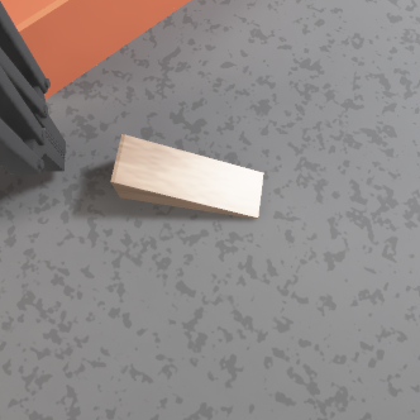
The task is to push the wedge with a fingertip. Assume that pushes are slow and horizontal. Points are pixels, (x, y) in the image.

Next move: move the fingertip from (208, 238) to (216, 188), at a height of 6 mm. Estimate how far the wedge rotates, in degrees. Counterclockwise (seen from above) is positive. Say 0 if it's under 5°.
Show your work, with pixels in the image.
In the image, it goes mostly up.
The center of mass is at (173, 177).
The push's line passes right of the center of mass.
Pushing up, right of the center of mass, turns it counterclockwise.
Answer: 30
